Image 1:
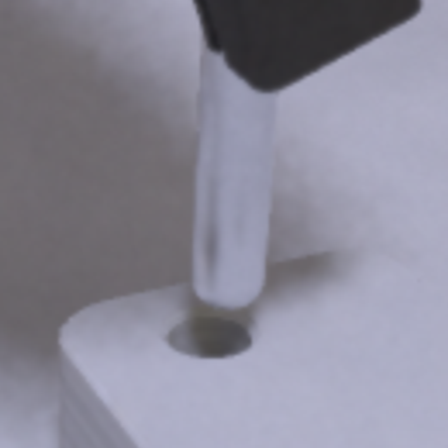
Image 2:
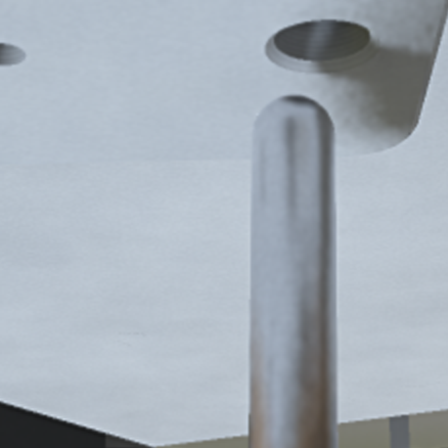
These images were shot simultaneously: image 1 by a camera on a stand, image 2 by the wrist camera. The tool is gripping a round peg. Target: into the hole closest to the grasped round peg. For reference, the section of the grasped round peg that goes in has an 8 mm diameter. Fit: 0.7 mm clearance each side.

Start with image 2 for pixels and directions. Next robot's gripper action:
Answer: Tilt the round peg's back end 2° right, pivoting on its tip. Shift the round peg 3.0 mm right. Then slide it straight in.
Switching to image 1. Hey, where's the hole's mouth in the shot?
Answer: (209,331)
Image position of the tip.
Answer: (226,303)
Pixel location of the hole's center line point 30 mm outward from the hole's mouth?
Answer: (217,84)
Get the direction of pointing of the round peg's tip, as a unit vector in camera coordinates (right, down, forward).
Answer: [-0.01, 0.82, 0.57]
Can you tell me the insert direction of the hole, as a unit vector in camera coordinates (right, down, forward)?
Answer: [0.00, 0.84, 0.55]
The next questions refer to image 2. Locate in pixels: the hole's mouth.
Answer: (322,47)
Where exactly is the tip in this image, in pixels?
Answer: (293,99)
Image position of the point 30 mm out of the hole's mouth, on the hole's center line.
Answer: (336,346)
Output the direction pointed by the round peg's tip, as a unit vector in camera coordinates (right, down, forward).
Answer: [0.00, -0.97, 0.26]
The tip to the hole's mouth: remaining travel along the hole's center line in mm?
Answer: 5.2 mm
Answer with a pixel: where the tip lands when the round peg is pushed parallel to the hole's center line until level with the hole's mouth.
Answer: (291,50)
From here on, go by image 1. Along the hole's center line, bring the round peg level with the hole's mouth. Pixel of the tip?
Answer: (224,344)
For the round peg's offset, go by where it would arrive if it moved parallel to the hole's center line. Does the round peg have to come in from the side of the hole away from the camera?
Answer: No
